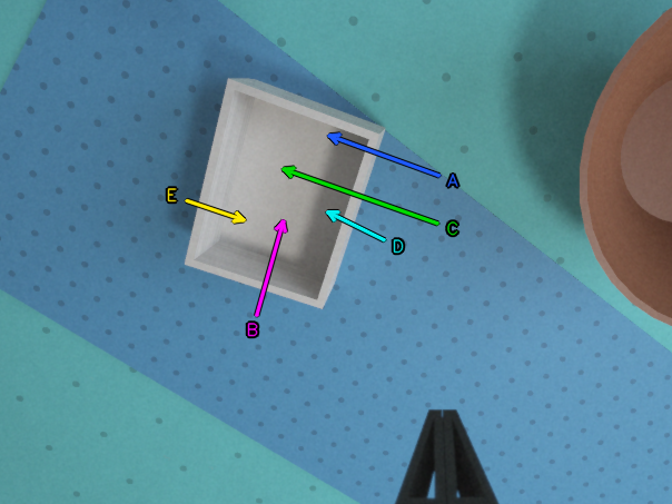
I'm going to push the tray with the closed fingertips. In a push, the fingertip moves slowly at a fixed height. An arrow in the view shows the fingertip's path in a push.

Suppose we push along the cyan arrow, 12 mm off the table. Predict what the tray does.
It slides along with almost no turn.
